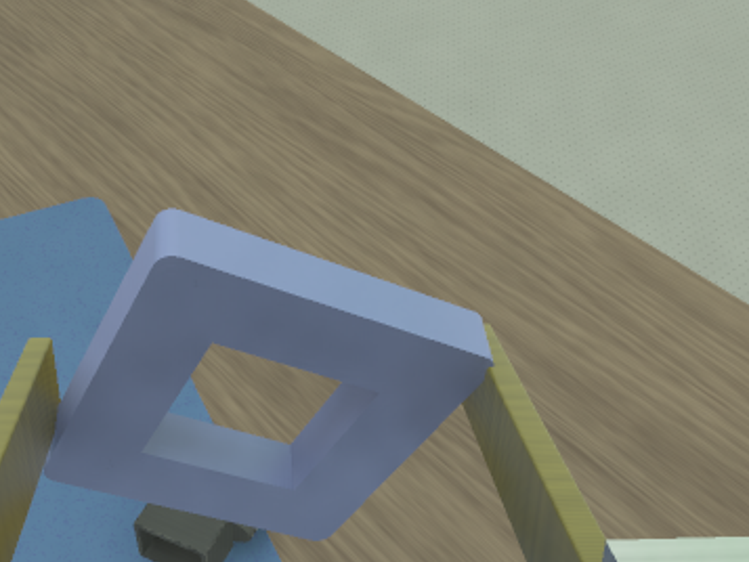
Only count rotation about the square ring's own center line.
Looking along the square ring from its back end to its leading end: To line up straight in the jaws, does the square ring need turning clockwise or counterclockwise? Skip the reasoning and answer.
counterclockwise
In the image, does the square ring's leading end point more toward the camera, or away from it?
away
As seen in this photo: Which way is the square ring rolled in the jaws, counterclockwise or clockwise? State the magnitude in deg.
27° clockwise
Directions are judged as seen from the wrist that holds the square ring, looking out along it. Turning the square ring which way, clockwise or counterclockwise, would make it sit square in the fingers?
counterclockwise
